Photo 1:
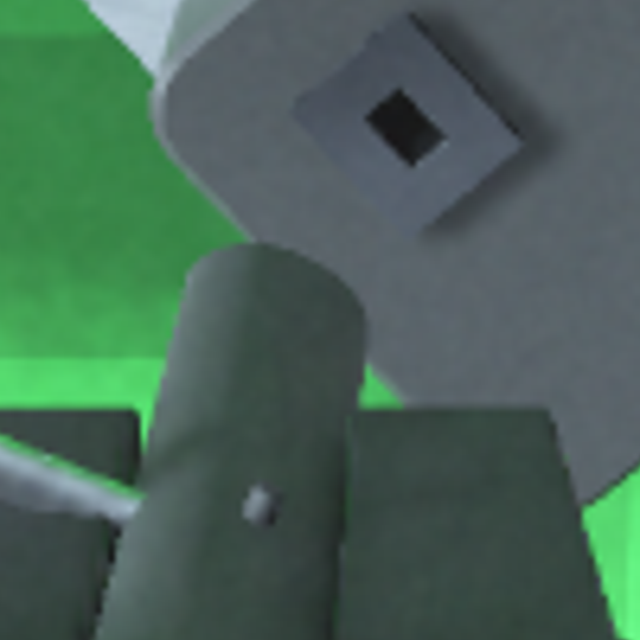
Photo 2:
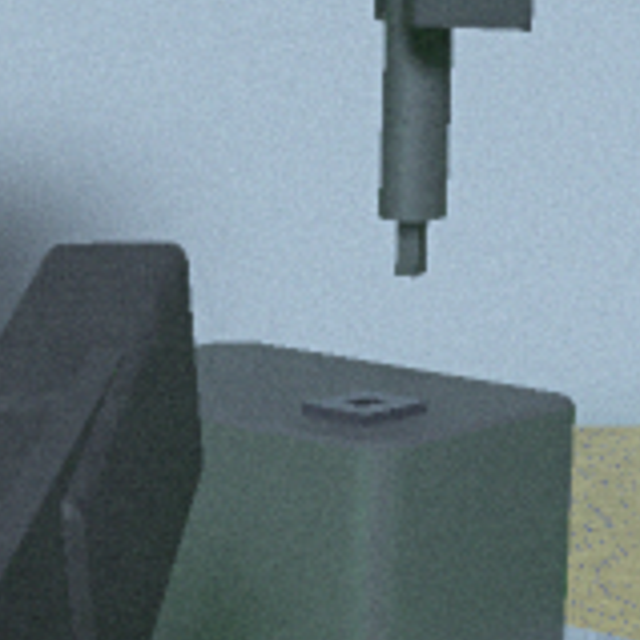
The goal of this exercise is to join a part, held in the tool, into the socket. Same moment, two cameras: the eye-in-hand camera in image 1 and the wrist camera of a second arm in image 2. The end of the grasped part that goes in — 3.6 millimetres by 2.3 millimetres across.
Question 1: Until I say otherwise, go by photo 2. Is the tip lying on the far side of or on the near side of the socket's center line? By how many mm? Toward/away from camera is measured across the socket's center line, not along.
Near side, 5.6 mm

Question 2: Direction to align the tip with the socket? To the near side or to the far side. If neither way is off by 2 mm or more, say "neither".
Far side

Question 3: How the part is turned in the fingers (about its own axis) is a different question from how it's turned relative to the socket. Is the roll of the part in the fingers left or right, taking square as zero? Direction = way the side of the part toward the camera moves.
Left

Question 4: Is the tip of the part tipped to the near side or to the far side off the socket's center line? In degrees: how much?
0°

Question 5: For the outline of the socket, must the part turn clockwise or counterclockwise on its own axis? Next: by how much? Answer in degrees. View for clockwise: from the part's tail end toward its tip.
Clockwise, 25°
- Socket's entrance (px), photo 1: [406, 129]
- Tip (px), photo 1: [283, 272]
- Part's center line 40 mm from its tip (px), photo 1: [226, 594]
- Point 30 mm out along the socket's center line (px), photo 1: [394, 319]
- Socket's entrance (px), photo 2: [365, 401]
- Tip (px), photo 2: [410, 274]
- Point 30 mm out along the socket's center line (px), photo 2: [377, 121]
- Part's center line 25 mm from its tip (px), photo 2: [419, 34]
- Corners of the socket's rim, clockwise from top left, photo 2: [343, 402], [368, 397], [387, 401], [362, 406]
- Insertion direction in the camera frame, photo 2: [-0.05, 1.00, 0.05]
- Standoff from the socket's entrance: 14.5 mm
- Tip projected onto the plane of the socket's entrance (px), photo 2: [404, 413]
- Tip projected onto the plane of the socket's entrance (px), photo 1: [297, 183]
